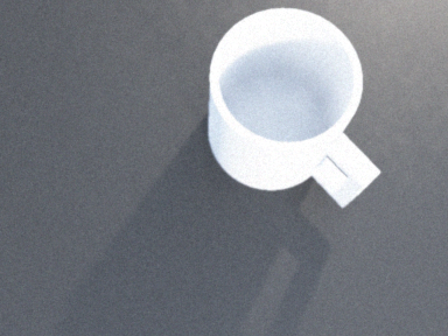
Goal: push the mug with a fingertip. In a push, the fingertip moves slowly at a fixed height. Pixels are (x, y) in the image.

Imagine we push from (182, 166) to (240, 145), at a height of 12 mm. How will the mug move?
It slides along with almost no turn.
